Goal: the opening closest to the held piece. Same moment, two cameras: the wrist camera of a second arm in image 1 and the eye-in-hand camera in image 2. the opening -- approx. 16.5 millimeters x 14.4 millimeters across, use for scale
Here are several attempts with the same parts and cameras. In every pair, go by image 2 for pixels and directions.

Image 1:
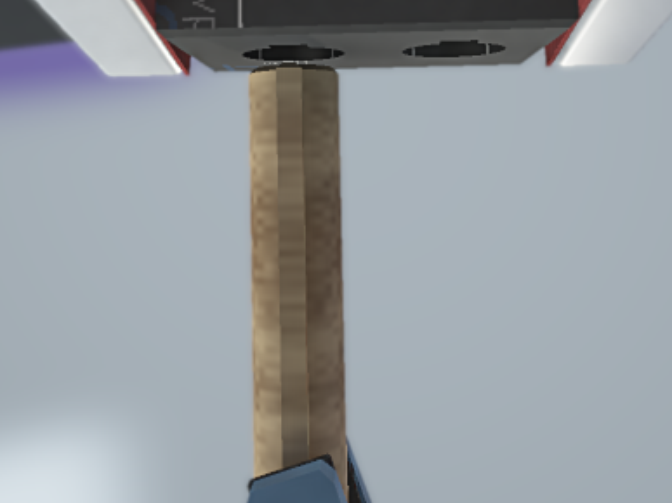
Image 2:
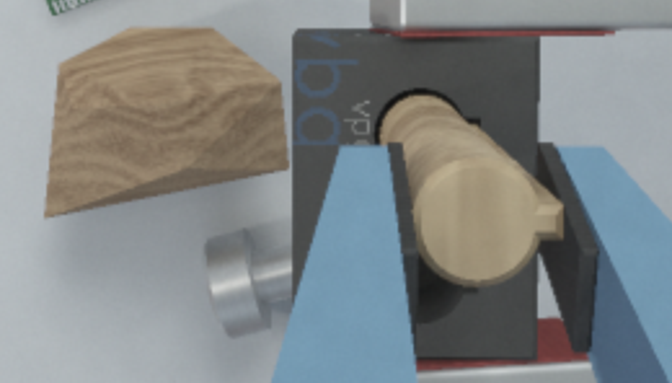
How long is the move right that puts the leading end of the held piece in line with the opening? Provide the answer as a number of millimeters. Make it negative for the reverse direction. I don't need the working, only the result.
0.0

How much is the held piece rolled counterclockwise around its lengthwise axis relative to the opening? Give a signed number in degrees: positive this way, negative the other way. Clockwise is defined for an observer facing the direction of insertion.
0

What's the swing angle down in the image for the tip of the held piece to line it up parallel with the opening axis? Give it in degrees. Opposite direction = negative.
0

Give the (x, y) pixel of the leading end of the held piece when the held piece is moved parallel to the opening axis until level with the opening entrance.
(420, 134)

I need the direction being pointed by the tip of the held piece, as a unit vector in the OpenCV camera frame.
[0.00, -0.04, 1.00]

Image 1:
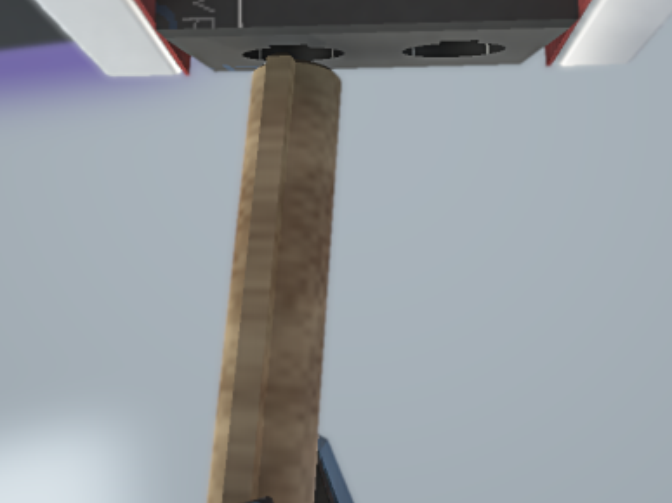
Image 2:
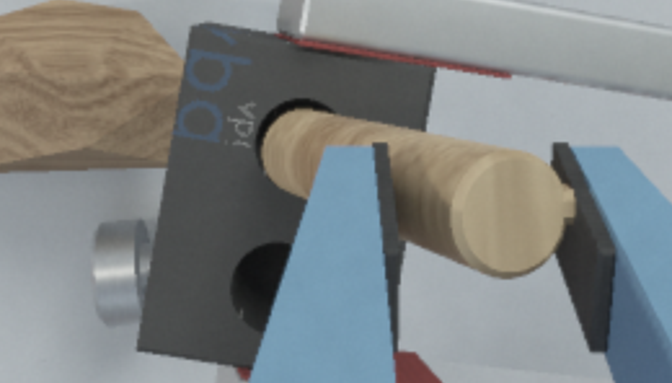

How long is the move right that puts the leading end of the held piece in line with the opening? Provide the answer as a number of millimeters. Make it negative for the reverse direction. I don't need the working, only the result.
0.1

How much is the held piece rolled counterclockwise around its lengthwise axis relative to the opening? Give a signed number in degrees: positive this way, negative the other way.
13

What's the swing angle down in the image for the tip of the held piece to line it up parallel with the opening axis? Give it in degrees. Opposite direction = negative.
-1

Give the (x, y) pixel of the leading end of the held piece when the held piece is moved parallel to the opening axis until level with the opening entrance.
(301, 148)

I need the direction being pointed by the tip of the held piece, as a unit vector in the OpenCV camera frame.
[-0.32, 0.00, 0.95]
